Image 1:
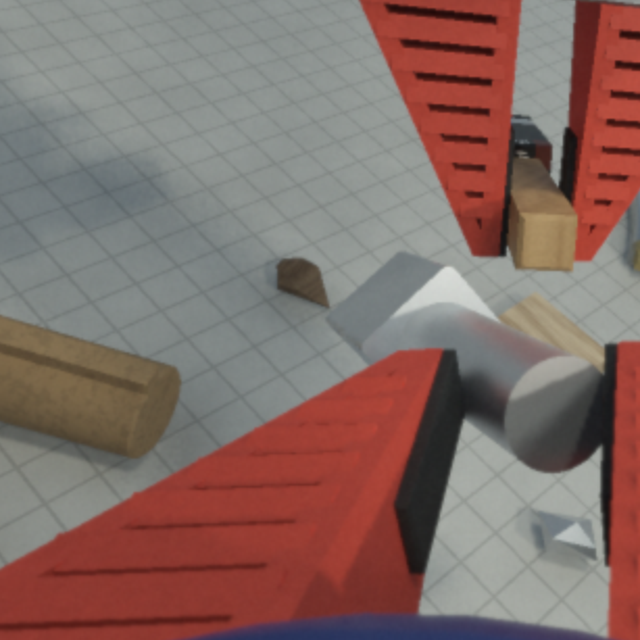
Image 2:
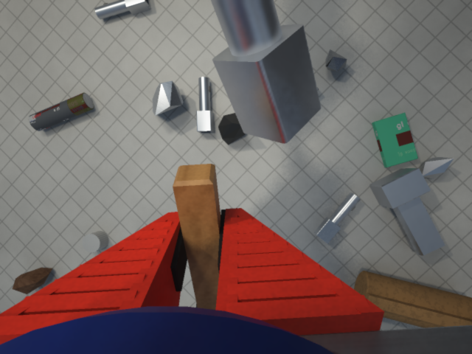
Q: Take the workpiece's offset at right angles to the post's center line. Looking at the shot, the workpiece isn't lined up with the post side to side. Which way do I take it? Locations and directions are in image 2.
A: Left
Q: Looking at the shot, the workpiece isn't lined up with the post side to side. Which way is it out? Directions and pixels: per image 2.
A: Right
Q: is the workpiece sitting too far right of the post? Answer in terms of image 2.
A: yes
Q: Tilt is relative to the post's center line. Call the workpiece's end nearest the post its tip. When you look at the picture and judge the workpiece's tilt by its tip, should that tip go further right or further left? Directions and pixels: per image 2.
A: The tip should go further left.
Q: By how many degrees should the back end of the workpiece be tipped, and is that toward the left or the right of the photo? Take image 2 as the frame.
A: 18°, toward the right.
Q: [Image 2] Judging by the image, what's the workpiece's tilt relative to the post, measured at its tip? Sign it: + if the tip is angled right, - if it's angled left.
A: 18°
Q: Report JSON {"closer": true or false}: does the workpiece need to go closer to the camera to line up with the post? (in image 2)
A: {"closer": true}
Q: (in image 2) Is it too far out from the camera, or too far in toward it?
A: Too far out from the camera, 10.5 mm.
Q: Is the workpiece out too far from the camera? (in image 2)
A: Yes
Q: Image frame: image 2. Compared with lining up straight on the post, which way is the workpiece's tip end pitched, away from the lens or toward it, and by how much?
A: Away from the lens, 10°
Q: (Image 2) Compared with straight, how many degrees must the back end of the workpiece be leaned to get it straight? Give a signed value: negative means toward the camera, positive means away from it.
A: +10°
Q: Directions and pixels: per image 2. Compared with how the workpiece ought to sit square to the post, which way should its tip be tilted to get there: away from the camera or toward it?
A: Toward it
